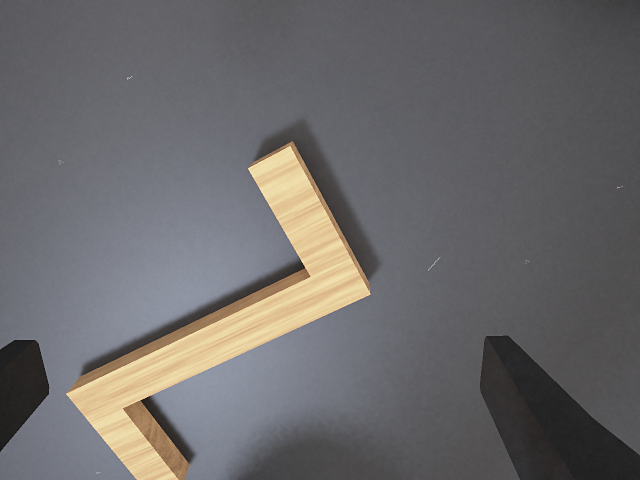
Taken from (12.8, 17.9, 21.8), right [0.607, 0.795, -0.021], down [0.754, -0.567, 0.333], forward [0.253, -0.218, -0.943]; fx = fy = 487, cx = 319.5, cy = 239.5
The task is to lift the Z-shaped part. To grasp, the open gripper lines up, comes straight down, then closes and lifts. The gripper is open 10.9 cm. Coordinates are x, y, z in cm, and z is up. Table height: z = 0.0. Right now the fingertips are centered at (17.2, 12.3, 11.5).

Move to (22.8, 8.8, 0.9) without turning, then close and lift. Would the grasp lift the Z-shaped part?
No.

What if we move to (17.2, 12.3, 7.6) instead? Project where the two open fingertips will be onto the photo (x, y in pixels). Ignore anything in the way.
(110, 297) and (445, 293)

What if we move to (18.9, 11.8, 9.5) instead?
(112, 373) and (478, 371)
